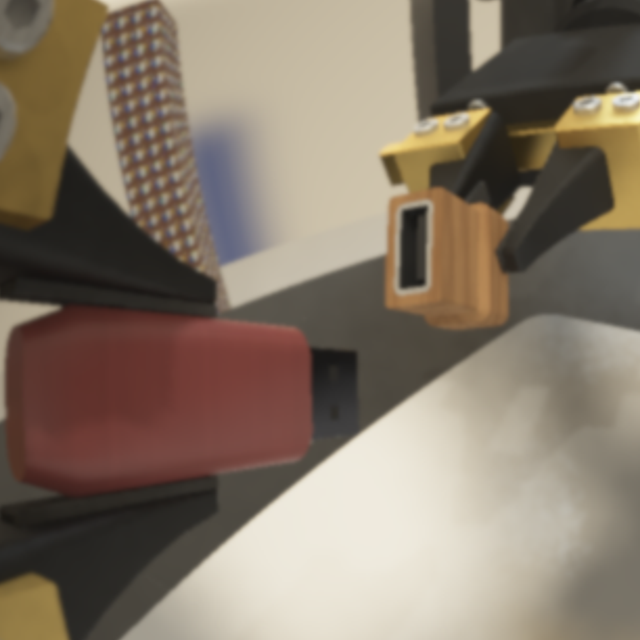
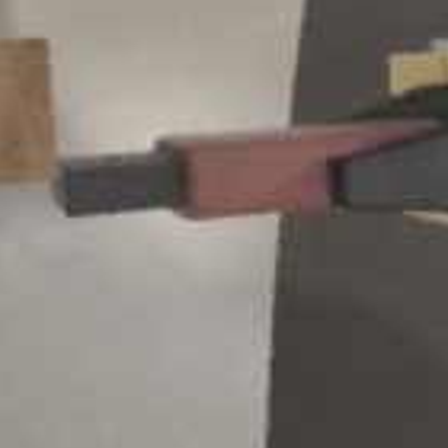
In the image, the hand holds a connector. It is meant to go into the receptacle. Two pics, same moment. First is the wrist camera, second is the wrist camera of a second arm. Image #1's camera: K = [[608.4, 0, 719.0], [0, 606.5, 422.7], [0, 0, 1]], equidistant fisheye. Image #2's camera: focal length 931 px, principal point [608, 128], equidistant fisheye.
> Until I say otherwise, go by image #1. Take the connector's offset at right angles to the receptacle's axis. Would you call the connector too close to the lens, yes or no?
No

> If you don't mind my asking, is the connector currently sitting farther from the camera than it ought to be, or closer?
farther

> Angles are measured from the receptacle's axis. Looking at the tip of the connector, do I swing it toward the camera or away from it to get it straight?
Away

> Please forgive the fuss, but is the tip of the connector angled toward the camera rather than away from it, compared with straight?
Yes

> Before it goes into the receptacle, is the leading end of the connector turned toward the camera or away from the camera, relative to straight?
toward

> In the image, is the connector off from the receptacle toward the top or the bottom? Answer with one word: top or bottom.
bottom

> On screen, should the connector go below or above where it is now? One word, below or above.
above
